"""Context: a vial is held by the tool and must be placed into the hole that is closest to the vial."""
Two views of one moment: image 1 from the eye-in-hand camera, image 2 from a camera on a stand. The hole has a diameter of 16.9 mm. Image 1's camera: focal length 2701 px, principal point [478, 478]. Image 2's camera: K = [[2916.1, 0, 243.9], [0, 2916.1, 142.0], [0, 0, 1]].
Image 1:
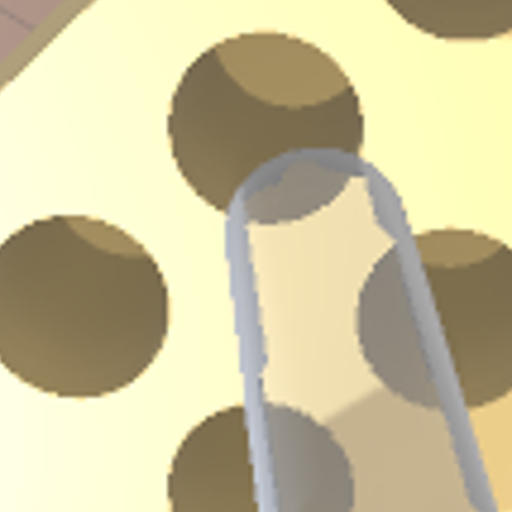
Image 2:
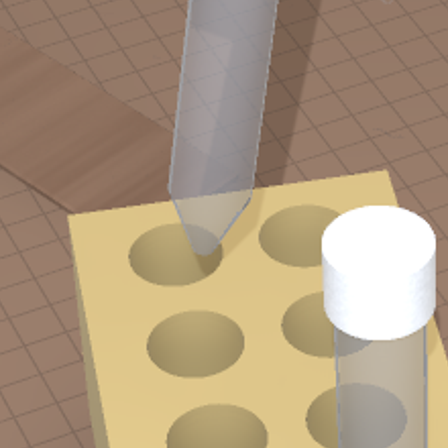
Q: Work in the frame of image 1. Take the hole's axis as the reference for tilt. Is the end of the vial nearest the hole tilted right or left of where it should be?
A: left

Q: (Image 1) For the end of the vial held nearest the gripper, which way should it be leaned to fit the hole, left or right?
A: left

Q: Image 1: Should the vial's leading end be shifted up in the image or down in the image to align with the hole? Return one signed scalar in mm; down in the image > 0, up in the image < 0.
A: 0.1

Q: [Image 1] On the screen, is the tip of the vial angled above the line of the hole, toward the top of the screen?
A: Yes

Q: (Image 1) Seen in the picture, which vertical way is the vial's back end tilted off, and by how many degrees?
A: Down, 6°

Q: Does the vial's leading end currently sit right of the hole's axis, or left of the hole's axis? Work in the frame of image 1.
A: Right
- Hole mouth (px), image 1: [265, 129]
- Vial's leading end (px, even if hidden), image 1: [304, 179]
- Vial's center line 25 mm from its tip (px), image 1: [329, 297]
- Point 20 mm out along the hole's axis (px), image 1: [251, 185]
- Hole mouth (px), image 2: [195, 343]
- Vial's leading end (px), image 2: [203, 248]
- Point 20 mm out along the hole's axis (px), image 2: [189, 257]
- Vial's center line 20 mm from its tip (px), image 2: [214, 155]
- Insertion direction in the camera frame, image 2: [0.05, 0.77, 0.64]
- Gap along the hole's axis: 18.6 mm
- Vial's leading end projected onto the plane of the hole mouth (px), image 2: [208, 329]
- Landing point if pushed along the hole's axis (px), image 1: [314, 128]

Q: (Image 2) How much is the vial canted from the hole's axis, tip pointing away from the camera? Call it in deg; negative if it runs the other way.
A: -2

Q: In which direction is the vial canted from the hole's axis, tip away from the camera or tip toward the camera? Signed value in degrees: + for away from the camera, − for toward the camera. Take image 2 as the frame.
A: -2
